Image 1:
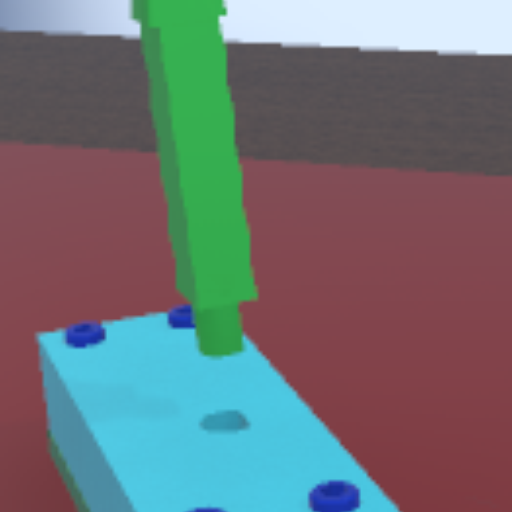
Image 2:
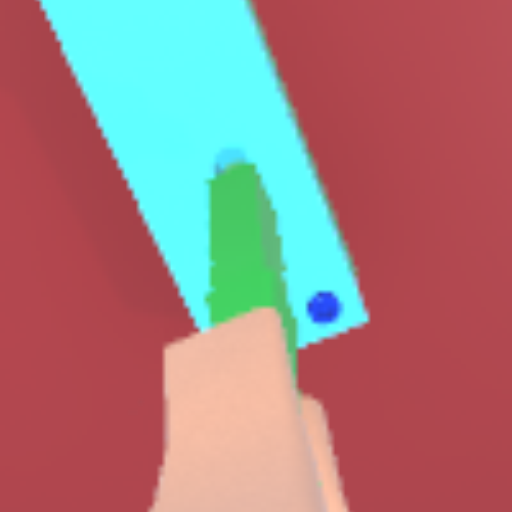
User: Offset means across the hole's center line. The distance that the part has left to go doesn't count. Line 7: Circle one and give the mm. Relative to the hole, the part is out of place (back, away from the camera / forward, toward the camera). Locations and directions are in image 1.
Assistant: Back, away from the camera, 2 mm
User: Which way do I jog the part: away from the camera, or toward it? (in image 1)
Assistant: toward
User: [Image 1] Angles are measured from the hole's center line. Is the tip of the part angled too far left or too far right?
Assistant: Too far right
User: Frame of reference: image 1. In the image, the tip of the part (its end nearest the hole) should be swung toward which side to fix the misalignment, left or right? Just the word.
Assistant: left
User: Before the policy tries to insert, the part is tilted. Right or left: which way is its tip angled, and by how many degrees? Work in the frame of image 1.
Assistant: Right, 2 degrees
